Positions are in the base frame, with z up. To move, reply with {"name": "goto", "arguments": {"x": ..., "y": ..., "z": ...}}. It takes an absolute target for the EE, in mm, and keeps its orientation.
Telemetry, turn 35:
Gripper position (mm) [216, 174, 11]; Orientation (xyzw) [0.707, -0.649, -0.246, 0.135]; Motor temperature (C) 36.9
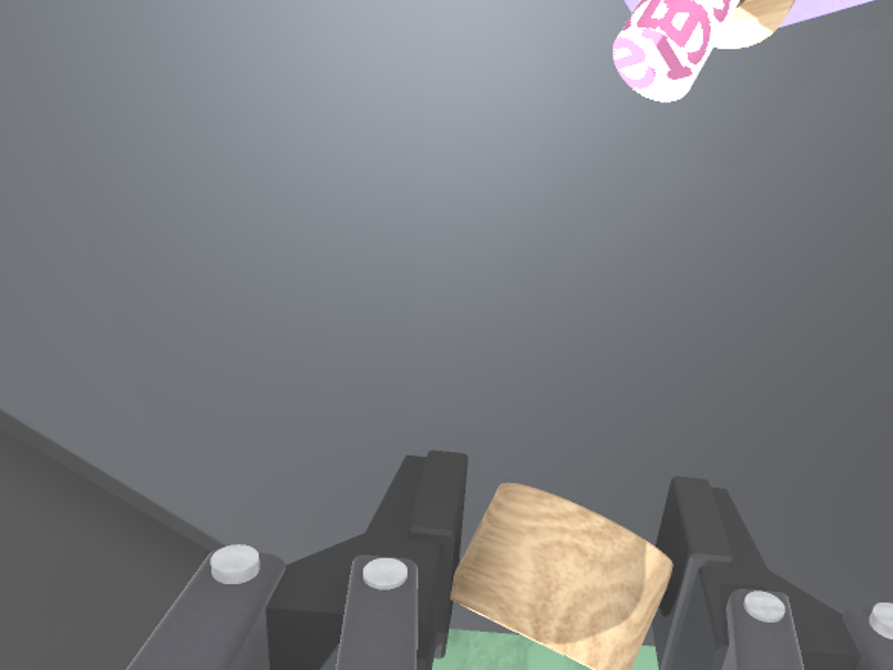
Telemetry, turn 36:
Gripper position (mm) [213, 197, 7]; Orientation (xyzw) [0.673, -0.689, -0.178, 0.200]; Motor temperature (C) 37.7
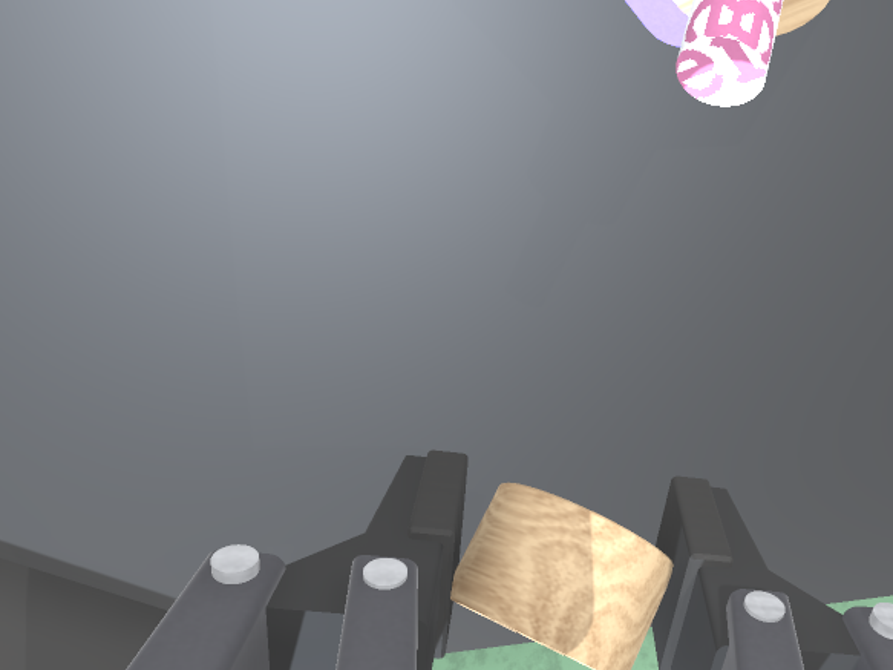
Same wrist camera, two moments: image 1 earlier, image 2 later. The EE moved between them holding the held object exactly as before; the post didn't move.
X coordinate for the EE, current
213 mm
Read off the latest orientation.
[0.673, -0.689, -0.178, 0.200]
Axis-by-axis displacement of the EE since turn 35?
[-3, 23, -4]
